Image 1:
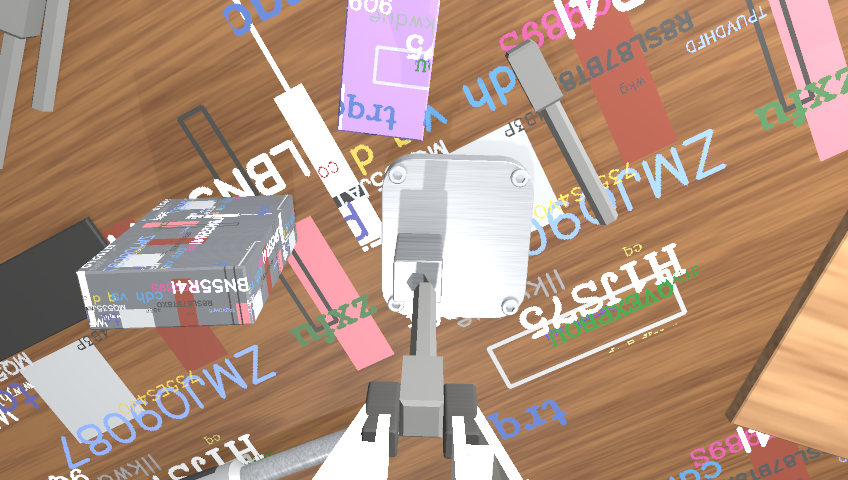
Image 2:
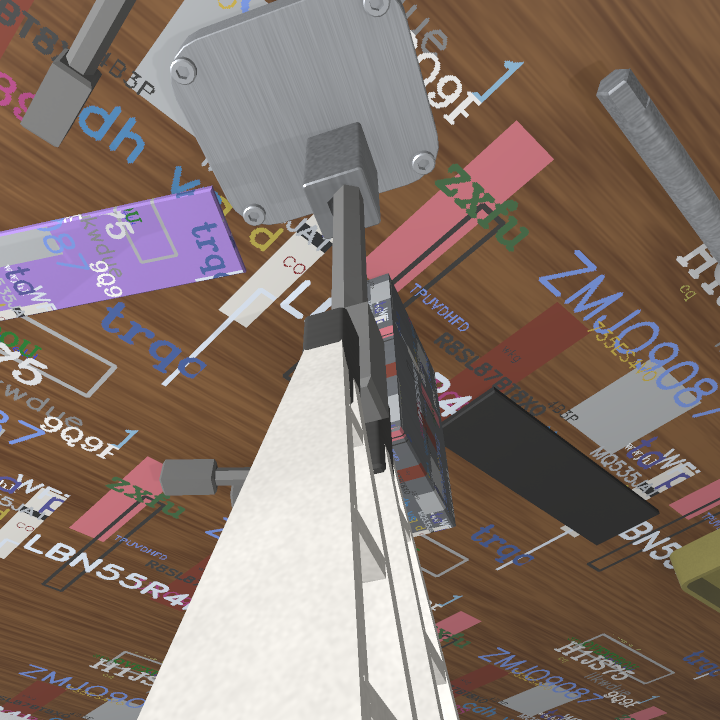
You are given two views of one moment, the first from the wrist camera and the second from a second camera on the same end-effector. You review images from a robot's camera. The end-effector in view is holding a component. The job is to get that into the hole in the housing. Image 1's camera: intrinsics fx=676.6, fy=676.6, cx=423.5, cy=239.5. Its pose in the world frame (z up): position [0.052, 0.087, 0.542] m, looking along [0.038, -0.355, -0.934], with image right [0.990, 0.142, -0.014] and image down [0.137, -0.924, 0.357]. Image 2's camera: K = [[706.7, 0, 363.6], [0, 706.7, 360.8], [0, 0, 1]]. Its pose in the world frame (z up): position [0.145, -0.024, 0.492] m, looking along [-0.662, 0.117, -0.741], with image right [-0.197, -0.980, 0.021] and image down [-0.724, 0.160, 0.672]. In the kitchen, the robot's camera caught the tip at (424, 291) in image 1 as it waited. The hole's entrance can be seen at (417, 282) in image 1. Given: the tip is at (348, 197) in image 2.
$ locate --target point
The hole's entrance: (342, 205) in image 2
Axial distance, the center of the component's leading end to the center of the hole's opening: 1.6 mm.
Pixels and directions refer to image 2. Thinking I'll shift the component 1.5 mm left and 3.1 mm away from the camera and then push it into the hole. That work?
Yes. It's already straight, so go ahead.
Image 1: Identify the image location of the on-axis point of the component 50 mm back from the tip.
(422, 375)
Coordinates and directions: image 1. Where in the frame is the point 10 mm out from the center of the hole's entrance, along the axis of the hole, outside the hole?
(416, 295)
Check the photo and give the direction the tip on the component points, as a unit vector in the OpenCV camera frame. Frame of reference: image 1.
[0.01, -0.36, 0.93]
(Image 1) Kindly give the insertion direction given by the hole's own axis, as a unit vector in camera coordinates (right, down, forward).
[0.01, -0.36, 0.93]
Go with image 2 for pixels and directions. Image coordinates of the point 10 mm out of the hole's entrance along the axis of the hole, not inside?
(342, 227)
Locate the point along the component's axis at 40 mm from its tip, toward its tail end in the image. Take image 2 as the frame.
(349, 299)
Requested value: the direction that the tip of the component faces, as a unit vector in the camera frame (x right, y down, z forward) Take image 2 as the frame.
[-0.02, -0.67, 0.74]
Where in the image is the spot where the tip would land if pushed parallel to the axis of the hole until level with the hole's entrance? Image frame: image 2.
(348, 194)
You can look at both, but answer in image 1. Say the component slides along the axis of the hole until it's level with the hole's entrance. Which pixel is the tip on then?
(424, 289)
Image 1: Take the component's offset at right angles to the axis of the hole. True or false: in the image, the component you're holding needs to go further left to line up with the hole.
True
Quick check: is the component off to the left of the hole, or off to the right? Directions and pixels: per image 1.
It's off to the right.
